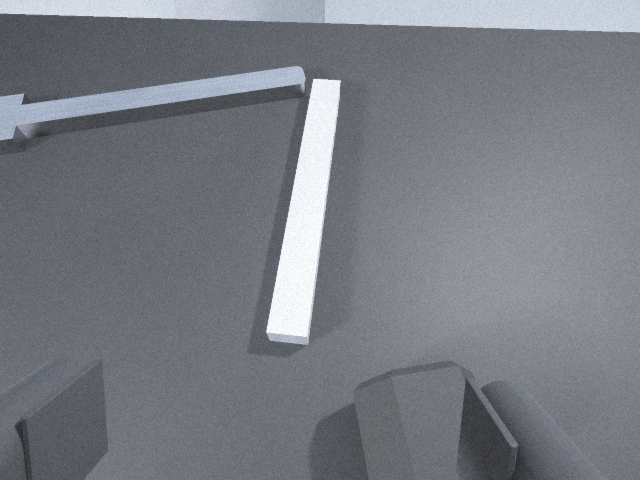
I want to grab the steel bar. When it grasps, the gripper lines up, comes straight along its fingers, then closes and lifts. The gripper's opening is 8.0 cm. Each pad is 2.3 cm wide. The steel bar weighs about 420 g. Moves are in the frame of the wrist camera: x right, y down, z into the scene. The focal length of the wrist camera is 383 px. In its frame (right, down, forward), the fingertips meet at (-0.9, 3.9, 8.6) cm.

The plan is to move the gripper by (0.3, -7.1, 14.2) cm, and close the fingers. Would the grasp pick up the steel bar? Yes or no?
Yes
